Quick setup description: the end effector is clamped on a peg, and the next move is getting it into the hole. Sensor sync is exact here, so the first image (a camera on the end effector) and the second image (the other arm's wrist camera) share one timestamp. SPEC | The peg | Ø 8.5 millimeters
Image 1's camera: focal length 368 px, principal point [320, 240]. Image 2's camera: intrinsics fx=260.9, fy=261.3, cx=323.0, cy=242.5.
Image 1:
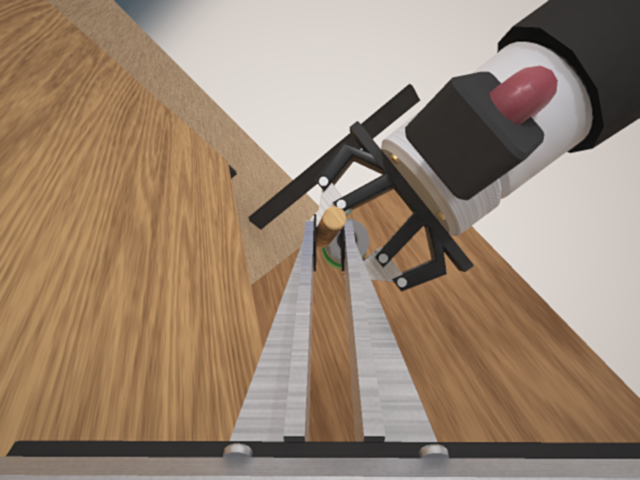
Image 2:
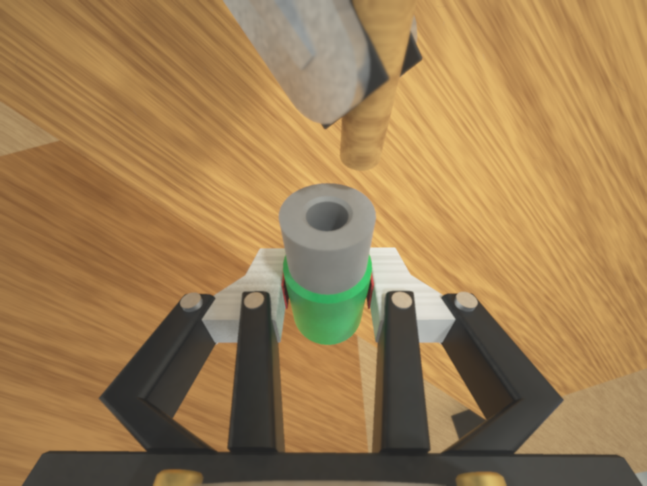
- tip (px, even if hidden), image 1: [321, 238]
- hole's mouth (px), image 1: [346, 240]
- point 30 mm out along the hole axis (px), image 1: [352, 231]
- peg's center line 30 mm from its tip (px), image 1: [334, 218]
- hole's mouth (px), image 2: [327, 212]
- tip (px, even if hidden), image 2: [359, 157]
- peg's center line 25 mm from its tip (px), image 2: [381, 6]
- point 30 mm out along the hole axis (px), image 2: [326, 32]
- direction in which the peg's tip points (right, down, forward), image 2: [0.01, 0.49, 0.87]
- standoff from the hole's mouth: 7.2 mm
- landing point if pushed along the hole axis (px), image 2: [356, 185]
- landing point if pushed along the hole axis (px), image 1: [321, 240]
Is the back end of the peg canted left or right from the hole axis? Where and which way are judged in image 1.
right
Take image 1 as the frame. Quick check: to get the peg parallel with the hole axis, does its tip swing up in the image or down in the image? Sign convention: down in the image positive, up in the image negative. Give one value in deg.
-7
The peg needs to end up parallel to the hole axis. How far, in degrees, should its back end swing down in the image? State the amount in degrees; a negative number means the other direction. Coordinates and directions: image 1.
+7
